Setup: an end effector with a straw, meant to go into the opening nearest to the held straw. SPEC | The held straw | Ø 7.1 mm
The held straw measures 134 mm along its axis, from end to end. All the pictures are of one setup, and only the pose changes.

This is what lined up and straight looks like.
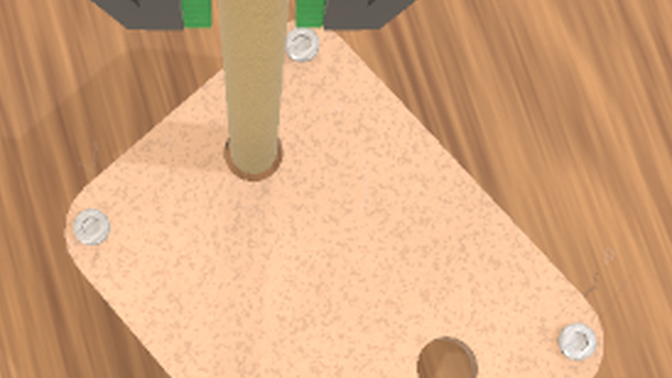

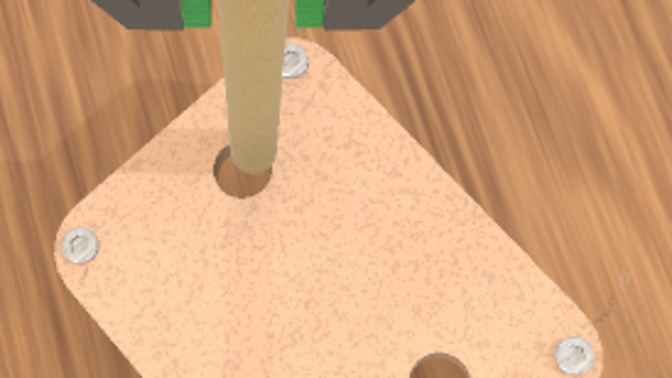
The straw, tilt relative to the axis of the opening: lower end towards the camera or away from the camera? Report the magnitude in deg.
Away, 6°
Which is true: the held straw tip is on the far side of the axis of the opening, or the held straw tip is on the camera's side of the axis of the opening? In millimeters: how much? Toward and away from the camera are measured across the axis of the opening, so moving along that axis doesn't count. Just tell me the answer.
Far side, 2.0 mm
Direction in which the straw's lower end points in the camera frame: [0.00, 0.27, 0.96]

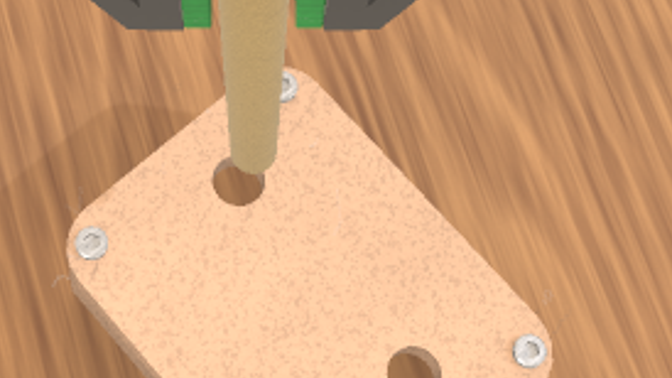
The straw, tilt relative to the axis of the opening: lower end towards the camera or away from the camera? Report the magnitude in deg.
Away, 9°
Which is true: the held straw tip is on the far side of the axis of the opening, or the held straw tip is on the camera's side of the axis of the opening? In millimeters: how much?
Camera's side, 3.5 mm
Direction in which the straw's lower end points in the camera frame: [0.00, 0.27, 0.96]
